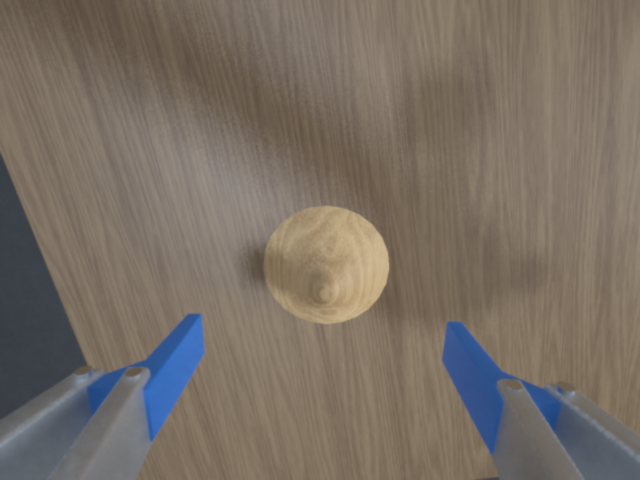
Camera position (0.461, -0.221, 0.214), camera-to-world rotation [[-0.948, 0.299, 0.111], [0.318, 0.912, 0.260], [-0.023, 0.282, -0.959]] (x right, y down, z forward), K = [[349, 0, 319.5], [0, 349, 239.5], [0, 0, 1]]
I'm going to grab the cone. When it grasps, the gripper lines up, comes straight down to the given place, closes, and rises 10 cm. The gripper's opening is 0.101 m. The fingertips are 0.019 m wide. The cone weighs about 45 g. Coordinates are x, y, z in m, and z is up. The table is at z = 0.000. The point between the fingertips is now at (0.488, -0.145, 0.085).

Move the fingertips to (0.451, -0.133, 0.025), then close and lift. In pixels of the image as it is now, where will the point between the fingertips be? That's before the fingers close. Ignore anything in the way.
(392, 281)

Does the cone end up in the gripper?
No.

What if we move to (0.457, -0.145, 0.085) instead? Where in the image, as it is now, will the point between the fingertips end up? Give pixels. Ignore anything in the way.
(396, 317)

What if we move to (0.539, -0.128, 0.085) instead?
(227, 400)

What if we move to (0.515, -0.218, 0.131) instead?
(124, 222)

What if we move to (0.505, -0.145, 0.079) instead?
(287, 341)

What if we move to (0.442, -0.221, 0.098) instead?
(388, 118)

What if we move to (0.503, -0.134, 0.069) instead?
(301, 349)

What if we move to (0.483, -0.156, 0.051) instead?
(327, 281)

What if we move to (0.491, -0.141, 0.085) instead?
(320, 347)
